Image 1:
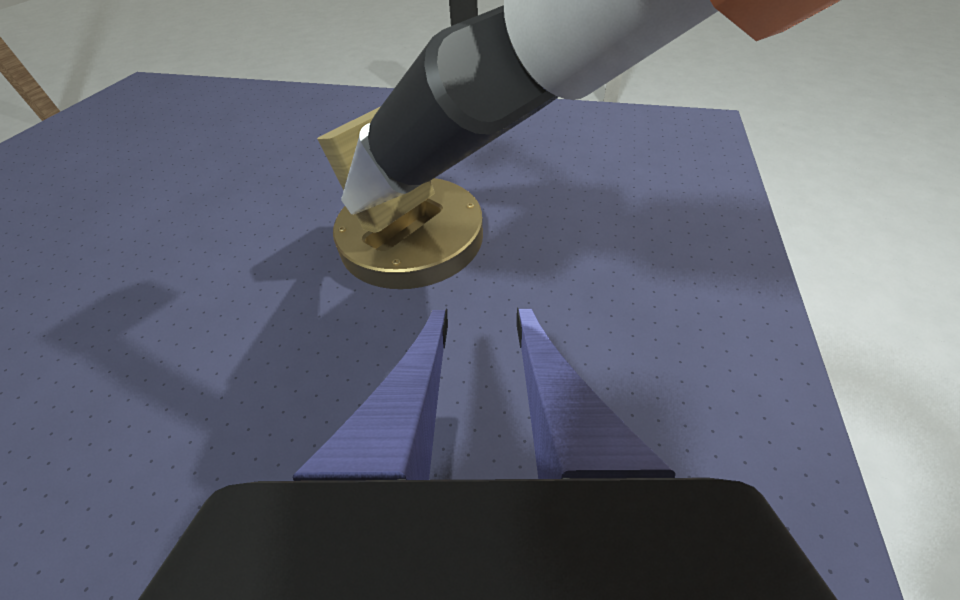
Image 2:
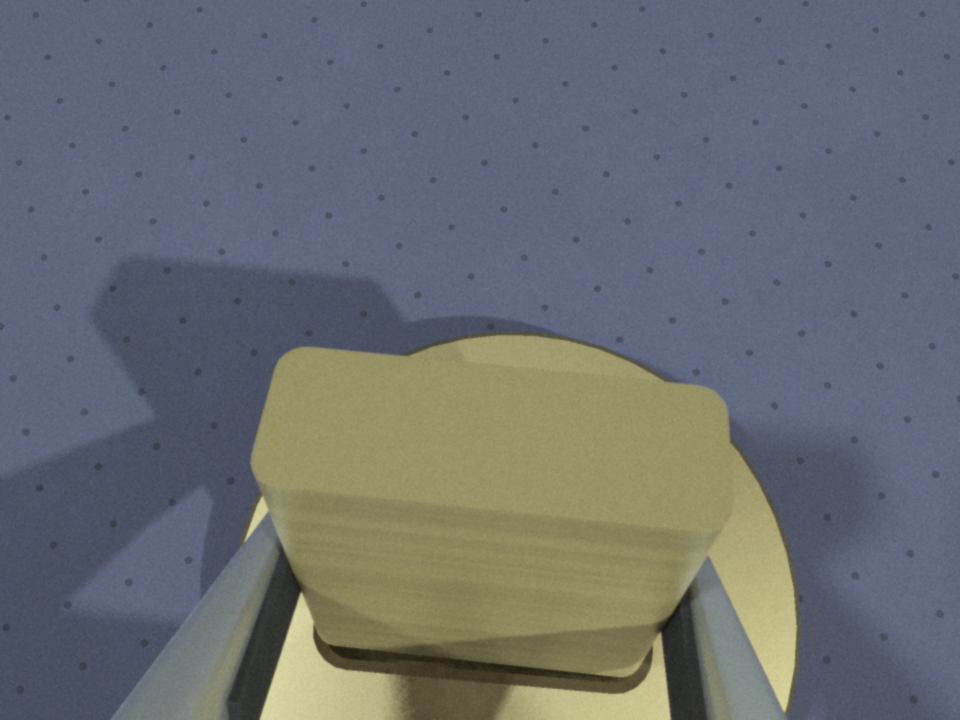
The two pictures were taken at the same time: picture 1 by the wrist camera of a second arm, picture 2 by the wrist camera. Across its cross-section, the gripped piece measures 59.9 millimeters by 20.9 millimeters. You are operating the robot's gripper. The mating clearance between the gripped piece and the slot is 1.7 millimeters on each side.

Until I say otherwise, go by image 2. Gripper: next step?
Swing the gripped piece's rear end 17.8° down in the image, pivoting on its leading end. Then push it straight in.
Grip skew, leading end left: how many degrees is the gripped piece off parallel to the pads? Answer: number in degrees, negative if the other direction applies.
-0.5
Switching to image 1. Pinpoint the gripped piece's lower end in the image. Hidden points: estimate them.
(400, 210)
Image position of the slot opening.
(403, 222)
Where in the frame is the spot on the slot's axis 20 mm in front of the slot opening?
(398, 200)
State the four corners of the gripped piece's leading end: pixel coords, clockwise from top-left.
(361, 229), (420, 190), (437, 192), (377, 233)
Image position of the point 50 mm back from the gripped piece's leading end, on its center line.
(371, 144)
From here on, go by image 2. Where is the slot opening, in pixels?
(484, 607)
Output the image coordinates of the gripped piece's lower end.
(481, 605)
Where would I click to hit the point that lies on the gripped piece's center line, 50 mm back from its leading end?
(490, 488)
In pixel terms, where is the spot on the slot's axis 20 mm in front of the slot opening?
(485, 605)
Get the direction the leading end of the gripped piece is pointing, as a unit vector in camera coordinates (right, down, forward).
[-0.02, 0.55, 0.83]
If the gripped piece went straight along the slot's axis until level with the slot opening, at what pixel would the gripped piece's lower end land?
(481, 605)
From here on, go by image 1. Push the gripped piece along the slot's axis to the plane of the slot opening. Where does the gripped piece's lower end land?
(402, 222)
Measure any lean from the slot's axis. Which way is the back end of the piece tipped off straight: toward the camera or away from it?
The back end is tipped away from the camera.
